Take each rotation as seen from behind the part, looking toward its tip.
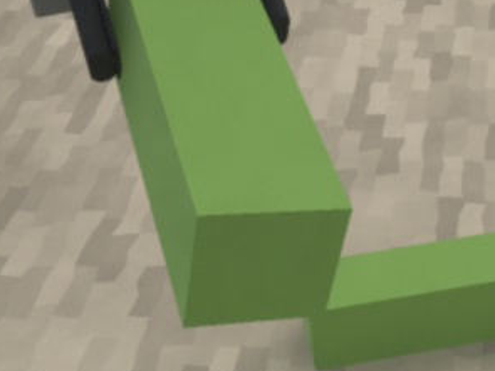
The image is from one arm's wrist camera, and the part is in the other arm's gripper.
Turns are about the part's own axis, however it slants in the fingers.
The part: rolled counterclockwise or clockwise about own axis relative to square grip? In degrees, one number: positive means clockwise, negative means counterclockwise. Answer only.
-13
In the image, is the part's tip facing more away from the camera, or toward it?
Toward
